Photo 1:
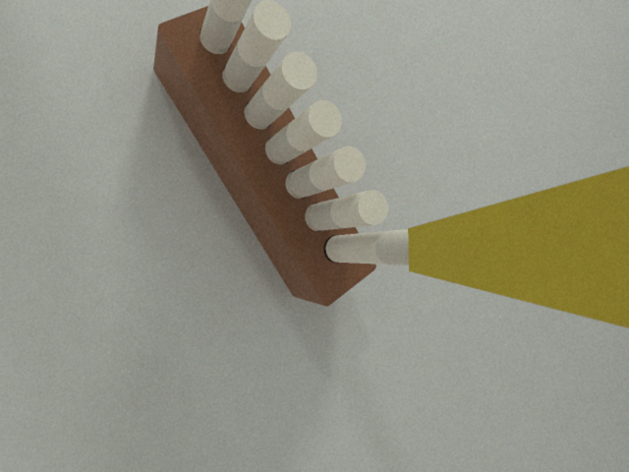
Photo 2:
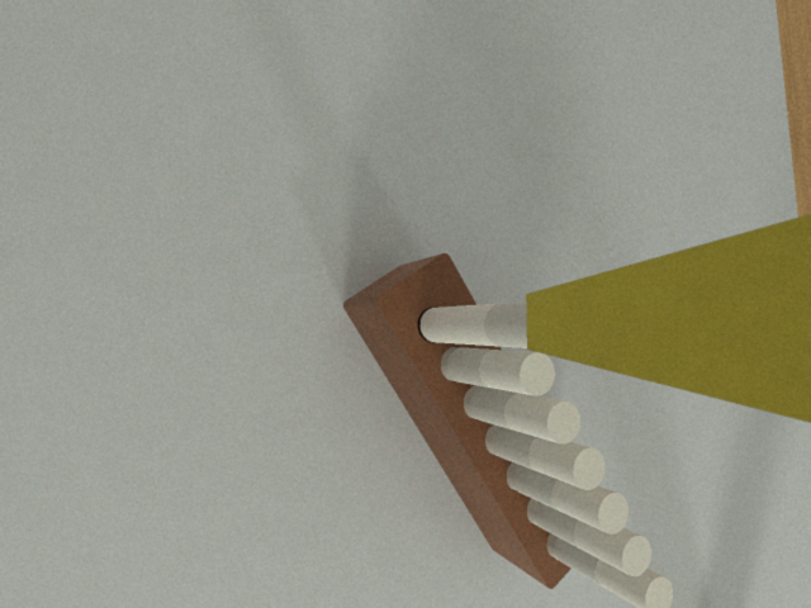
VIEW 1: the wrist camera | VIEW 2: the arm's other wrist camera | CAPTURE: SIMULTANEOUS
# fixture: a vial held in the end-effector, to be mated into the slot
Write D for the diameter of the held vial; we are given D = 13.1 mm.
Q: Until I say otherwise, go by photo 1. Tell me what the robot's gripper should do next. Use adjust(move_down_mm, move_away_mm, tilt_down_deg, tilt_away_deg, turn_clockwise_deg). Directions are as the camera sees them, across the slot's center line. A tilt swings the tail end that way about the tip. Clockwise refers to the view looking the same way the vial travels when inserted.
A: adjust(0.0, 0.0, 0, 0, 0)
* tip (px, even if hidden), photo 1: [337, 248]
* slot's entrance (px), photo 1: [336, 248]
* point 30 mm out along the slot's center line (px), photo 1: [368, 248]
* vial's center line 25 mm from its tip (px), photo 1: [363, 248]
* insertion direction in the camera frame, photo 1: [-0.42, 0.03, 0.91]
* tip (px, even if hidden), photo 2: [434, 325]
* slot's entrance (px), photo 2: [433, 324]
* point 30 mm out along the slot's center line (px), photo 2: [475, 324]
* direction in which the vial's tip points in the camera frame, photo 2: [-0.42, 0.03, 0.91]
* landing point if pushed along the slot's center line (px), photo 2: [433, 325]
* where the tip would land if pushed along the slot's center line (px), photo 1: [336, 248]
